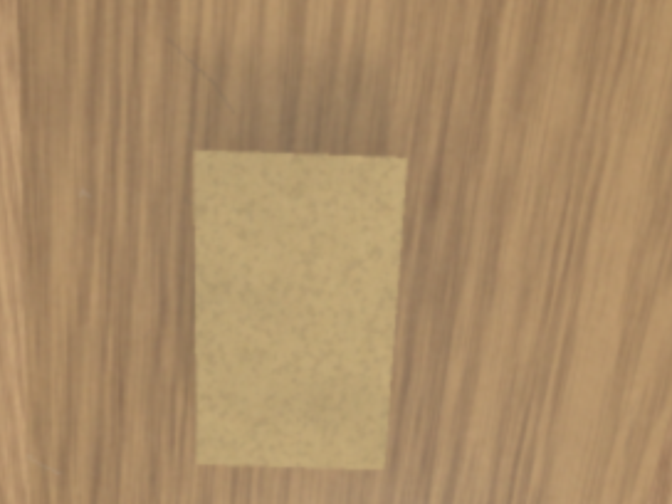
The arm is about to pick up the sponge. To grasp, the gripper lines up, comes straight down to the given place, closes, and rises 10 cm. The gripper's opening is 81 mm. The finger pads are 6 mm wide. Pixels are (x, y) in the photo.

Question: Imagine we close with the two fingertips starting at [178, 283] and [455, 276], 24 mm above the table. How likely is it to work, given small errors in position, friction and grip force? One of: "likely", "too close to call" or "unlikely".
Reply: too close to call
